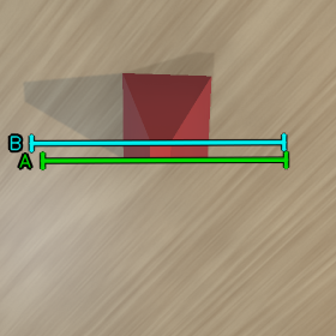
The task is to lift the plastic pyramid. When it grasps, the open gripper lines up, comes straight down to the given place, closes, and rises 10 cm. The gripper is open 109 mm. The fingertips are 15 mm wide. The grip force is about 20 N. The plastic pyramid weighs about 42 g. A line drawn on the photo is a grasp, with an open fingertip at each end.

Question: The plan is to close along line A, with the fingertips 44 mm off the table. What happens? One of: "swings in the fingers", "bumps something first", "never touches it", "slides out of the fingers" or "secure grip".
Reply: secure grip
